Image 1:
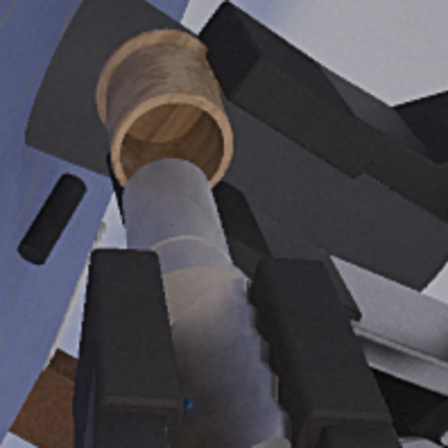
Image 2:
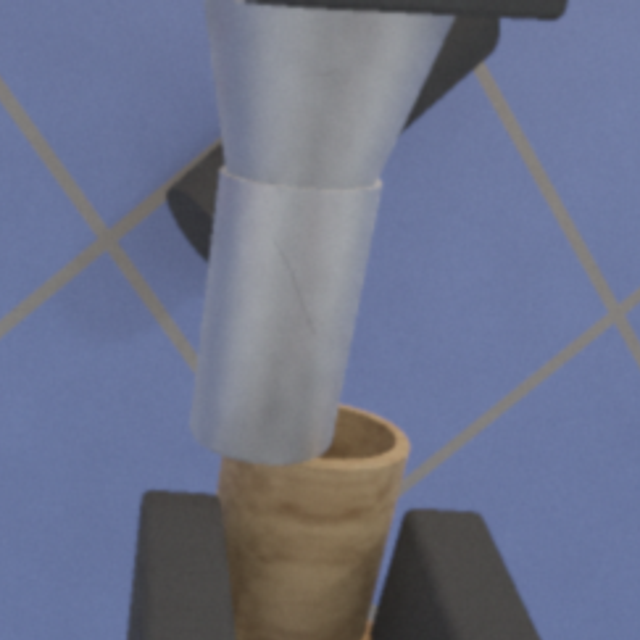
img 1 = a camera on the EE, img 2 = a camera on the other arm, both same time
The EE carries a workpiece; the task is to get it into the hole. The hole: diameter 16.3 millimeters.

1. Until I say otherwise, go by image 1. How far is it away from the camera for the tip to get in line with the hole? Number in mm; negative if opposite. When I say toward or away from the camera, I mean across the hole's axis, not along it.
-7.3

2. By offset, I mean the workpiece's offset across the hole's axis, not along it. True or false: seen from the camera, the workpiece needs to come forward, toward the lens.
True

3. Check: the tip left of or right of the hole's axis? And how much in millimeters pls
Left, 2.3 mm

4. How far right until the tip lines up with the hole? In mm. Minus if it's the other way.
+2.3
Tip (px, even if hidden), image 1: (165, 197)
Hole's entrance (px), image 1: (171, 152)
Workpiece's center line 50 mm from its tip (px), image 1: (205, 394)
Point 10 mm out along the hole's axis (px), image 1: (178, 181)
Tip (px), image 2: (259, 438)
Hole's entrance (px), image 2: (317, 429)
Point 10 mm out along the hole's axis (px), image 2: (335, 334)
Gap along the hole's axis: 0.1 mm
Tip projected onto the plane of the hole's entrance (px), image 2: (258, 439)
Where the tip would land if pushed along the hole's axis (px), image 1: (165, 196)

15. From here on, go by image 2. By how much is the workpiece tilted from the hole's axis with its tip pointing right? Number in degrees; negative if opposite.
0.0
